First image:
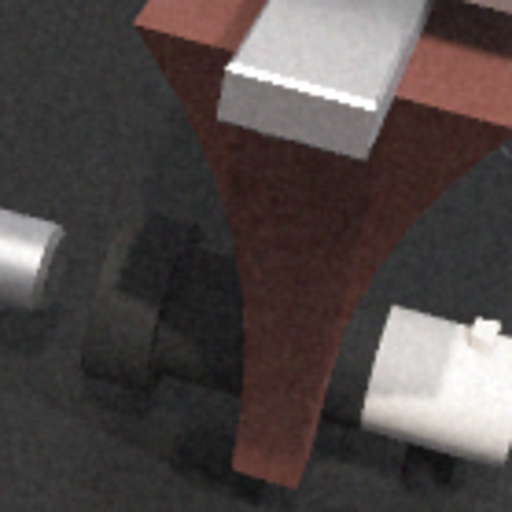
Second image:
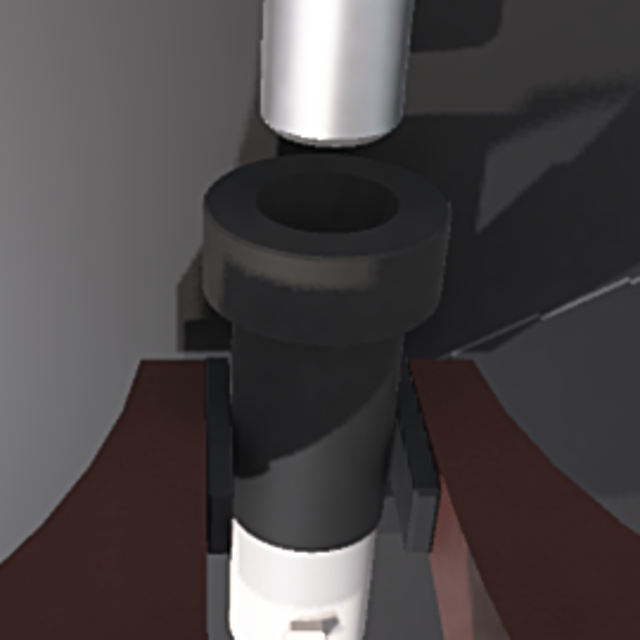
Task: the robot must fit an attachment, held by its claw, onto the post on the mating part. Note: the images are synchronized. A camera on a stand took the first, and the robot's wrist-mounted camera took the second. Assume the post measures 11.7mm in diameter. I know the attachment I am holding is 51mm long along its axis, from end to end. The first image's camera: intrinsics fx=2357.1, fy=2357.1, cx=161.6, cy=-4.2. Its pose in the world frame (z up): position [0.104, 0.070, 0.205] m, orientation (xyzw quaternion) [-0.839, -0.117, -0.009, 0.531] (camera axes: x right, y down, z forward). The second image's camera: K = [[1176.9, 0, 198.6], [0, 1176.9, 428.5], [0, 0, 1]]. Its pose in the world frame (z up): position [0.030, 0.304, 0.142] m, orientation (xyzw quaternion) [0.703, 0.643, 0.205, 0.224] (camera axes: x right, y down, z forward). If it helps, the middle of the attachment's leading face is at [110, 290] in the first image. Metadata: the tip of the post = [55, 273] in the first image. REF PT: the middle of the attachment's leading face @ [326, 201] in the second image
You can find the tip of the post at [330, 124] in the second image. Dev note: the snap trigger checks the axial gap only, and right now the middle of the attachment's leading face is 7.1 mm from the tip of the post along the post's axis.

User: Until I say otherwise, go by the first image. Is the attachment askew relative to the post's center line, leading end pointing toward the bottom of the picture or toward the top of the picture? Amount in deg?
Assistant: 0°
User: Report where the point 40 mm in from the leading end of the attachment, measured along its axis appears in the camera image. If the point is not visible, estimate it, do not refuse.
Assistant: [428, 381]
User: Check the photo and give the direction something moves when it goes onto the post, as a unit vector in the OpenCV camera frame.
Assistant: [-0.95, -0.24, 0.19]
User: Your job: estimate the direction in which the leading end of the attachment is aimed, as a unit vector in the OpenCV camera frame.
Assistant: [-0.95, -0.25, 0.19]
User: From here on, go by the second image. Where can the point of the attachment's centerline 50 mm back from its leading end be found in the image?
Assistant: [297, 614]
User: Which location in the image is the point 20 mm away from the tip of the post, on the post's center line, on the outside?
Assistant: [316, 330]
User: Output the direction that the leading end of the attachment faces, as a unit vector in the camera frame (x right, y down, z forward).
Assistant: [0.00, -0.81, -0.58]
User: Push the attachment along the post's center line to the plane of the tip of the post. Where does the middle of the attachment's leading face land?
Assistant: [331, 122]
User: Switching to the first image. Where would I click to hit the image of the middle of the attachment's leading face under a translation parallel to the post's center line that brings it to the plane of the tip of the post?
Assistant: [55, 275]
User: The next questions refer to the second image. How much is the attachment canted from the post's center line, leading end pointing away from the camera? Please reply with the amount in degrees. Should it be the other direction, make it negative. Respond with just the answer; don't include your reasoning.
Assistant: 0
